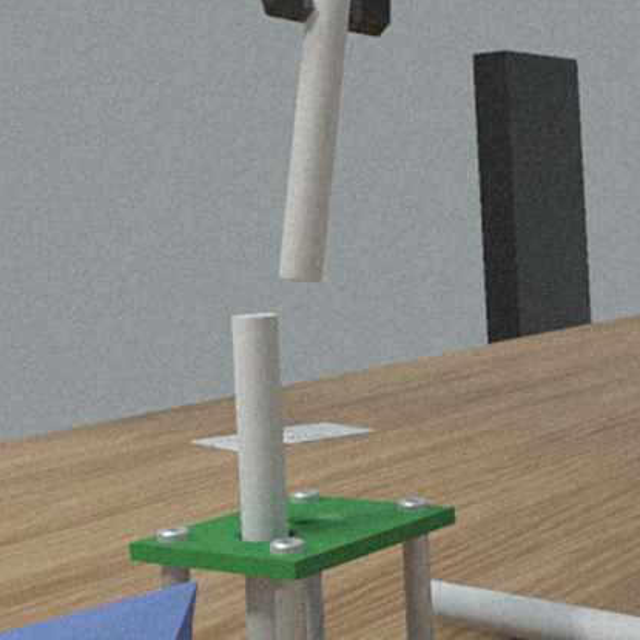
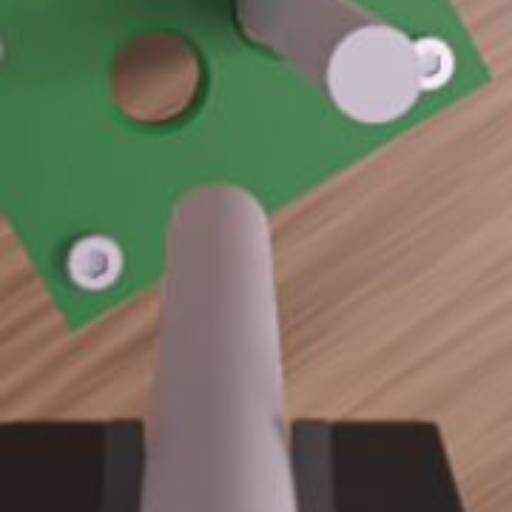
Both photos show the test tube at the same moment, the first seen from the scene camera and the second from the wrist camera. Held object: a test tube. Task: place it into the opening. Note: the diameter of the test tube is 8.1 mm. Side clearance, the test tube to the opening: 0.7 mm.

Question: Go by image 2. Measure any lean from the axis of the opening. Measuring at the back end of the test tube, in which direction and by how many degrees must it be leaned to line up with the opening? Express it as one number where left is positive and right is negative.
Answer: -10°
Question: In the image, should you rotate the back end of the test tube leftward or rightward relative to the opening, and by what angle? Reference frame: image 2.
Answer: Rightward, 10°
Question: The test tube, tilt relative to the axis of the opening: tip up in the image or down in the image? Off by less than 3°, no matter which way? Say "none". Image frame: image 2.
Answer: none
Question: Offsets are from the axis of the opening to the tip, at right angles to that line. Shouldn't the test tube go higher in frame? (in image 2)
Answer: Yes
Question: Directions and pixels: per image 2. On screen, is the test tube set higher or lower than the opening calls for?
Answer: lower
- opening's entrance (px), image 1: (315, 519)
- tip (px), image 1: (300, 280)
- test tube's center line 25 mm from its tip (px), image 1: (313, 147)
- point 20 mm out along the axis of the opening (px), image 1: (309, 409)
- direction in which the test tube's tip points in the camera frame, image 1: [-0.10, 0.99, -0.09]
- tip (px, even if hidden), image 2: (217, 230)
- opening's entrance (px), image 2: (156, 80)
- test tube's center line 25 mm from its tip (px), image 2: (217, 328)
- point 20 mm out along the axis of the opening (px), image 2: (186, 121)
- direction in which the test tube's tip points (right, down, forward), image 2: [0.00, -0.04, 1.00]
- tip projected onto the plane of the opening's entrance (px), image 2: (145, 119)
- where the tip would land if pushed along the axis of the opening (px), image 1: (311, 515)
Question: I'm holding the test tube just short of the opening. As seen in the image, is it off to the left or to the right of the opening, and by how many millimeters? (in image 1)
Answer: To the left, 0.6 mm
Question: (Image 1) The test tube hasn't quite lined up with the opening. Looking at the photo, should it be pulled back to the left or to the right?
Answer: It should be pulled back to the right.
